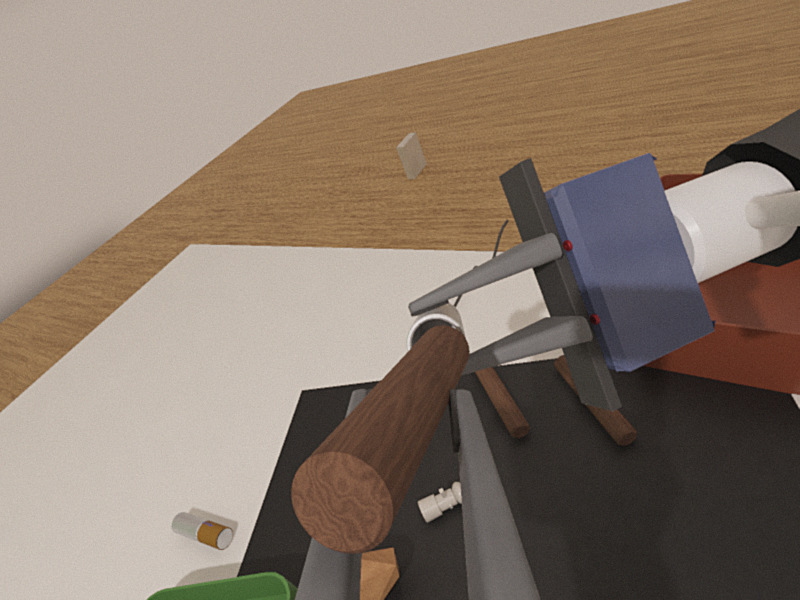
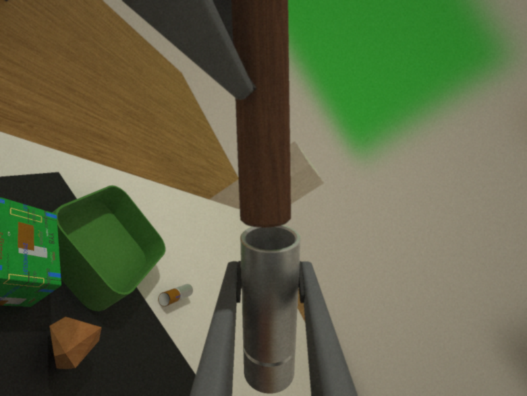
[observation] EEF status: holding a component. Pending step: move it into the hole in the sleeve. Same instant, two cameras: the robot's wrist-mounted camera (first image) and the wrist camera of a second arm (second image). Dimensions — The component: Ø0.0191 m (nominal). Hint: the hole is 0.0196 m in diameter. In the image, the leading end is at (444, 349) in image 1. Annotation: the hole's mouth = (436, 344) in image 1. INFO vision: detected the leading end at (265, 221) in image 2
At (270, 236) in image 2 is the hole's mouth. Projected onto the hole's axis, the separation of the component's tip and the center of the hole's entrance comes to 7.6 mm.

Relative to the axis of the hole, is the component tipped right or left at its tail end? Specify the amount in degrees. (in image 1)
10° left
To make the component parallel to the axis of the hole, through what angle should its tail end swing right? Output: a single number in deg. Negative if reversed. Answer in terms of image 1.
10
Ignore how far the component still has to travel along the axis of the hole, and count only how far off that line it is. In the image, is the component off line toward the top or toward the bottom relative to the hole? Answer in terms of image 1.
Toward the bottom
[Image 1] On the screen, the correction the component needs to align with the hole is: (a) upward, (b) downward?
(a) upward
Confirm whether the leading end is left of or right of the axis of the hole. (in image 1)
Right
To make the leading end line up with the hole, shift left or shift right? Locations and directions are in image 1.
Left
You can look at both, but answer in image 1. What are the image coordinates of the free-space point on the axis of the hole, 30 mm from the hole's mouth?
(434, 359)
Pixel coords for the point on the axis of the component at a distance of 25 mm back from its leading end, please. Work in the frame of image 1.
(431, 369)
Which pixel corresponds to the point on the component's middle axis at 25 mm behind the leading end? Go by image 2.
(263, 154)
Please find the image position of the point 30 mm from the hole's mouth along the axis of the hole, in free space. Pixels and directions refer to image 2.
(270, 161)
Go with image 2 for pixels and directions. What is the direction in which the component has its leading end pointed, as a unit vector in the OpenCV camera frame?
[0.03, 0.99, 0.16]
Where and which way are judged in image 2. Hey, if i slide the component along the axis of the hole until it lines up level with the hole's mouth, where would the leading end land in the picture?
(265, 239)
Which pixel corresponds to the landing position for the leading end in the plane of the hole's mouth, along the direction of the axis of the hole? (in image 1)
(444, 345)
